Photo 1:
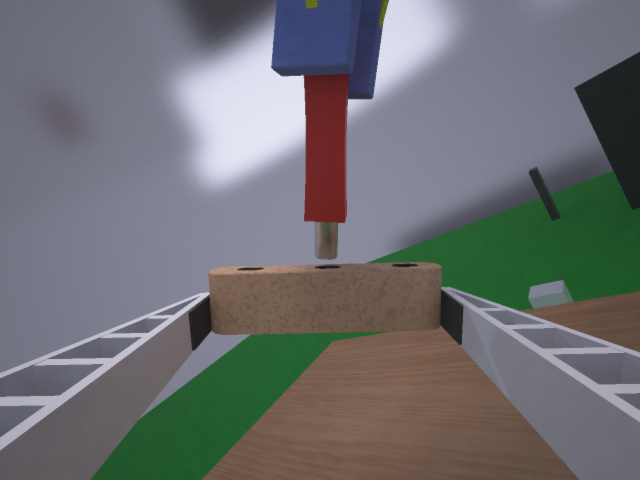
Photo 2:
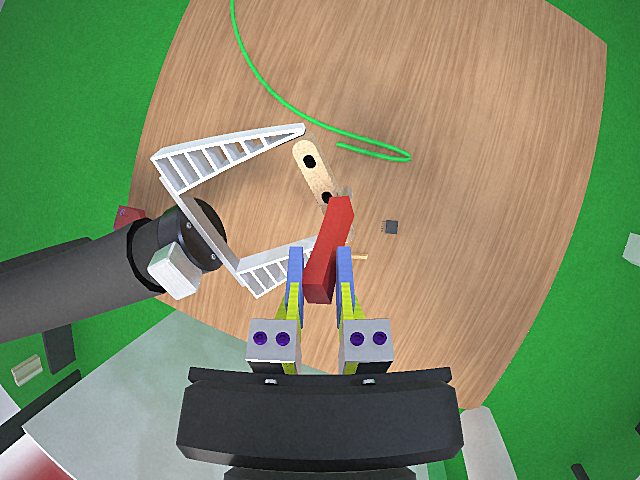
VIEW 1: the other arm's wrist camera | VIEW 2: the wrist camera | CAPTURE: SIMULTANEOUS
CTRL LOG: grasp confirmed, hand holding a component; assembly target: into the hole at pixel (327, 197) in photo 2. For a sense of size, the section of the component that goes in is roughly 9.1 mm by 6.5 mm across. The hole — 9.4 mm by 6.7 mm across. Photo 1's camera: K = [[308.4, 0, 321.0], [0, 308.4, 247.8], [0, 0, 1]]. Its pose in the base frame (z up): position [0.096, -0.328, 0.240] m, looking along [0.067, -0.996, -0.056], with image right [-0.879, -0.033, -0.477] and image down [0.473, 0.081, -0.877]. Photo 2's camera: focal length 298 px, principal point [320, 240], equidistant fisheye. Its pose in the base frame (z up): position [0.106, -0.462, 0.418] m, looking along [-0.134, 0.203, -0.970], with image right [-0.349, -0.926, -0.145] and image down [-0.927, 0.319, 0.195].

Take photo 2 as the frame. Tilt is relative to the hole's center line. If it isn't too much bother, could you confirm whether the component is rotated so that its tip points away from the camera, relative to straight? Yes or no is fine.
No

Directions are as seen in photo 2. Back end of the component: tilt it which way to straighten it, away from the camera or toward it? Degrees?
Toward the camera, 6°

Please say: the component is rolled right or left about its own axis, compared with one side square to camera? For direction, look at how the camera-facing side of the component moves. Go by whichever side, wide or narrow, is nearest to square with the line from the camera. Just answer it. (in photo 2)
left

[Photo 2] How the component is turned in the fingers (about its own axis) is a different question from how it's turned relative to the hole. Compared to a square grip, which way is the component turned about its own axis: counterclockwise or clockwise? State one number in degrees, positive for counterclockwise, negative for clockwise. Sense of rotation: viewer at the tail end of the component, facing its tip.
17

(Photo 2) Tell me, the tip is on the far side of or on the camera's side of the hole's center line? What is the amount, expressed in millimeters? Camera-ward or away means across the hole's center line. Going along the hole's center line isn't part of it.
camera's side, 4.1 mm

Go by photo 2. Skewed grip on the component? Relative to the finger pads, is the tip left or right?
right

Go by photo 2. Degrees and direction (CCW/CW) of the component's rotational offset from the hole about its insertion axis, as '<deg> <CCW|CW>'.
8 CW

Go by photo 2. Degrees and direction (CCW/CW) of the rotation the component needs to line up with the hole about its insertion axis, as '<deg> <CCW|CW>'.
8 CCW
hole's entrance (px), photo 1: [327, 267]
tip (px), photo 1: [326, 256]
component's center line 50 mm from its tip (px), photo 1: [327, 120]
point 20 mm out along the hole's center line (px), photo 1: [326, 210]
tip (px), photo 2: [347, 191]
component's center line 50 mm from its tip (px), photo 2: [329, 247]
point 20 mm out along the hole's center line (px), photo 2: [328, 214]
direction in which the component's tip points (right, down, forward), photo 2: [0.24, -0.69, 0.68]
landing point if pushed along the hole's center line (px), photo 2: [346, 189]
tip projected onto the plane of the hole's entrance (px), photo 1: [326, 261]

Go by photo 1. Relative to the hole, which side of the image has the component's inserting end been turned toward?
Left
